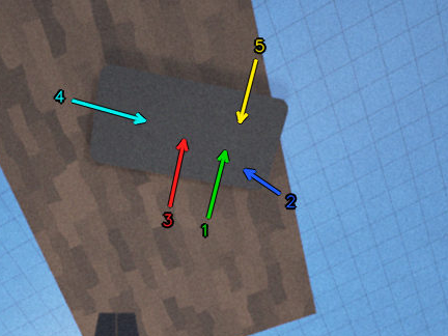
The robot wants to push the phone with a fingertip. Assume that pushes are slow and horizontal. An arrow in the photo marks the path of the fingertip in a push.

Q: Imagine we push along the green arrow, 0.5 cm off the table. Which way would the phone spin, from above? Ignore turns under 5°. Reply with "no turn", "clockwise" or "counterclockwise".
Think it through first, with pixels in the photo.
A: The push goes from (208, 217) to (225, 152).
In the photo, it goes mostly up.
The center of mass is at (186, 132).
The push's line passes right of the center of mass.
Pushing up, right of the center of mass, turns it counterclockwise.
Answer: counterclockwise
